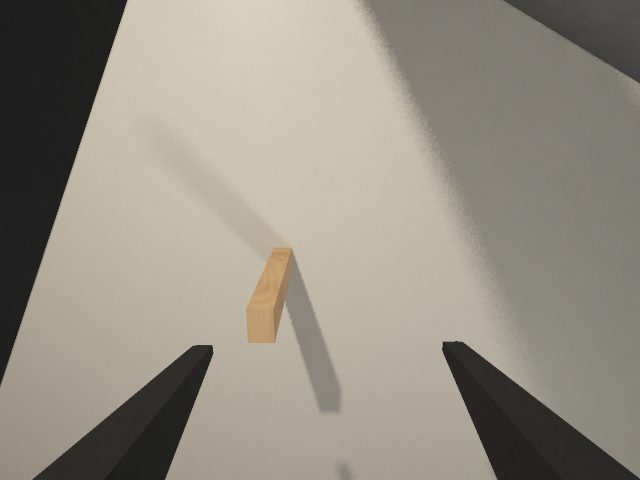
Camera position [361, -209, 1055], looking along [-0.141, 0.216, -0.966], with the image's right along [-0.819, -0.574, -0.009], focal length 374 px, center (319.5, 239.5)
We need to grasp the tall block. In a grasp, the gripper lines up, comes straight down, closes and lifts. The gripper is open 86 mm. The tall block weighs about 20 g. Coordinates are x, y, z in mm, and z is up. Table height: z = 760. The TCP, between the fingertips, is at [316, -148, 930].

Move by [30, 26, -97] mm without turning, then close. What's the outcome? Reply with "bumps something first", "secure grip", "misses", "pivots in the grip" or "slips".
secure grip

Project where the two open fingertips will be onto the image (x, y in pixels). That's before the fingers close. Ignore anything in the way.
[194, 272] and [331, 270]
